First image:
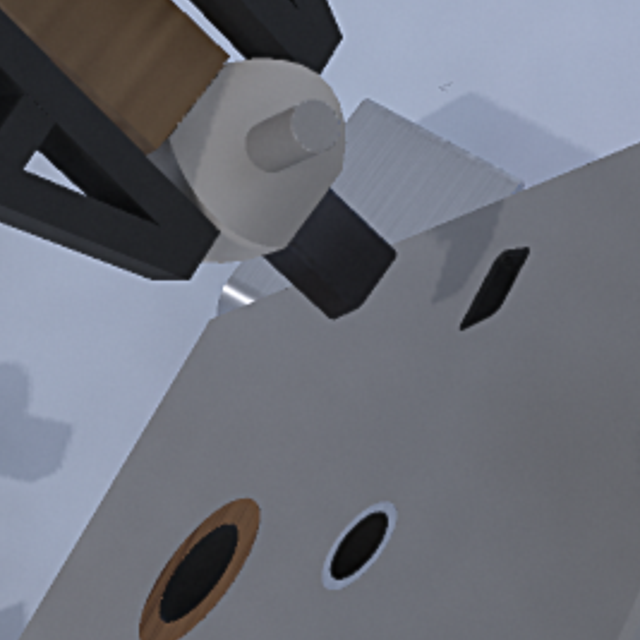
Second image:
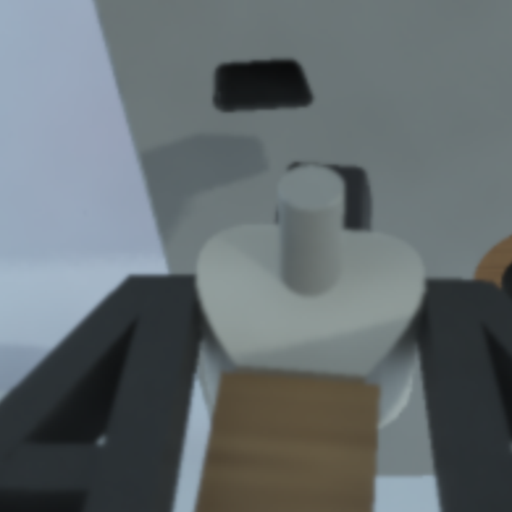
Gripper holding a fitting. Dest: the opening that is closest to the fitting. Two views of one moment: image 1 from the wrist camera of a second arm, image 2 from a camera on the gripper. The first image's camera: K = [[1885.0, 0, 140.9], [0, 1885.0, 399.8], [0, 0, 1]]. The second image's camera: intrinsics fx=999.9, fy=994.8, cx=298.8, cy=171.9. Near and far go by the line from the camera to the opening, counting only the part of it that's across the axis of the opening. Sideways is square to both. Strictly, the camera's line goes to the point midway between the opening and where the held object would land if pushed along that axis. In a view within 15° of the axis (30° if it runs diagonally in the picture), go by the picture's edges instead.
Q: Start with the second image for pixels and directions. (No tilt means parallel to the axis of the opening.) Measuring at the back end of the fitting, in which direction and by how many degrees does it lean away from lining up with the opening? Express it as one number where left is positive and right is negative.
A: +3.7°

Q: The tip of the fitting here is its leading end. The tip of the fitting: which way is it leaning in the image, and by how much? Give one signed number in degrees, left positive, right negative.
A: -3.7°

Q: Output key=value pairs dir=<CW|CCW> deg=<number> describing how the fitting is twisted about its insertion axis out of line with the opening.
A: dir=CW deg=6.2

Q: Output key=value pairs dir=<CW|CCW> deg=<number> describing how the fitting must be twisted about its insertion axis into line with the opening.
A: dir=CCW deg=6.2

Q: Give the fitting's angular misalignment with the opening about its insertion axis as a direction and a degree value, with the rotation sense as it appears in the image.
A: clockwise 6.2 deg

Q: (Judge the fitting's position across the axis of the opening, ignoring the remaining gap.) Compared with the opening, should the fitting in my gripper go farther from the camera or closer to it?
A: It should go closer to the camera.

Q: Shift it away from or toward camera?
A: Toward

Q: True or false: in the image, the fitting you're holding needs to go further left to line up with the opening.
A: True

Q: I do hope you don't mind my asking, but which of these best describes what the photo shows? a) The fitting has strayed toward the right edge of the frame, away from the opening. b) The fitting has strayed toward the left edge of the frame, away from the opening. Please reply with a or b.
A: a
